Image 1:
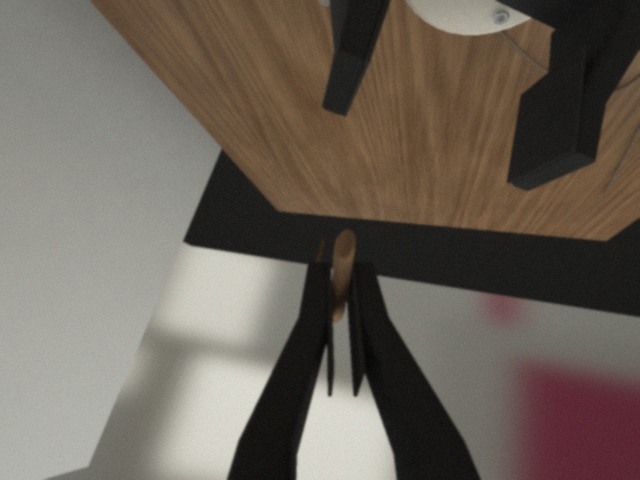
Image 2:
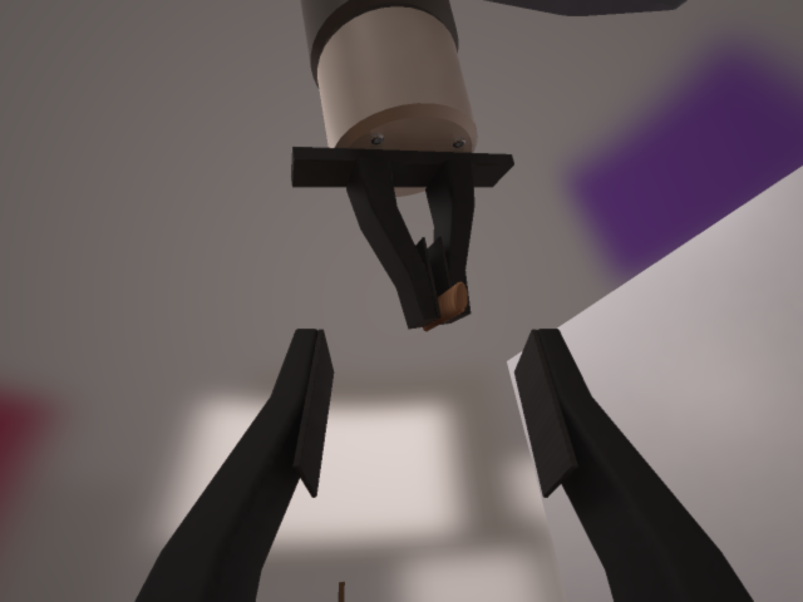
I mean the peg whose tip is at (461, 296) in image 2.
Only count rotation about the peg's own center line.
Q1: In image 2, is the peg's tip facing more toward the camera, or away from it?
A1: Toward

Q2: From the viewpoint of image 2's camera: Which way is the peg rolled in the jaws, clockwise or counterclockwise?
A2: Clockwise

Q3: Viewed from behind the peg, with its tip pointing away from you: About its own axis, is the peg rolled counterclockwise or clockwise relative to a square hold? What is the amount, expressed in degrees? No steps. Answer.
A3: 15° counterclockwise

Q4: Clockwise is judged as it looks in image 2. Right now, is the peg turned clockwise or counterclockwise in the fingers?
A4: Clockwise
